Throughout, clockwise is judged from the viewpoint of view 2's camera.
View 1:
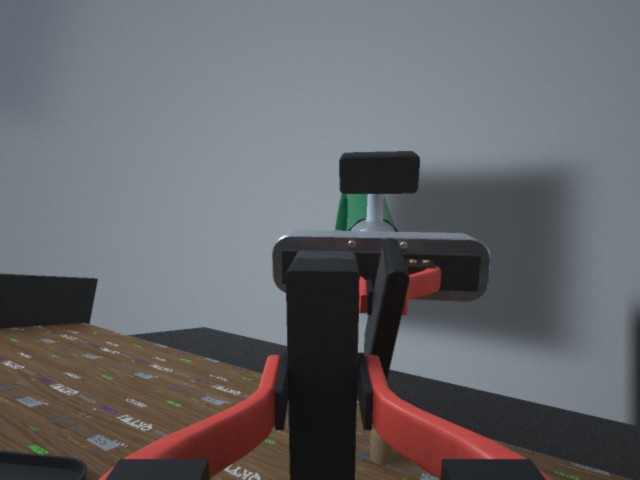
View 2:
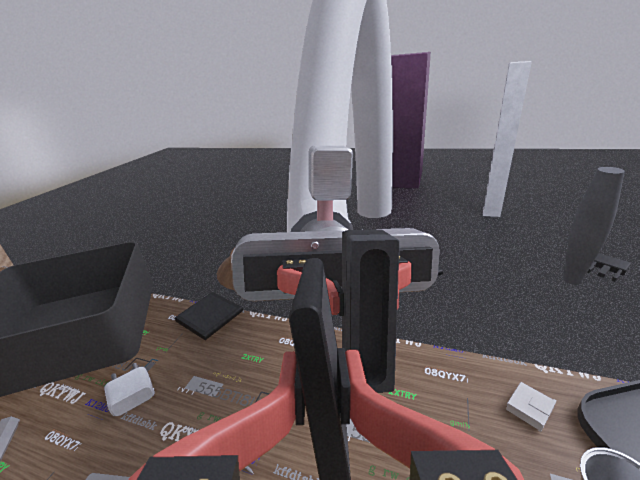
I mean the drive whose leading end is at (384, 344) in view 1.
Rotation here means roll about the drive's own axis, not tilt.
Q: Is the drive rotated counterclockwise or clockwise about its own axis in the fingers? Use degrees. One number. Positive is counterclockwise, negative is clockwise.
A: 9
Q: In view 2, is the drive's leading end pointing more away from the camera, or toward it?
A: Away
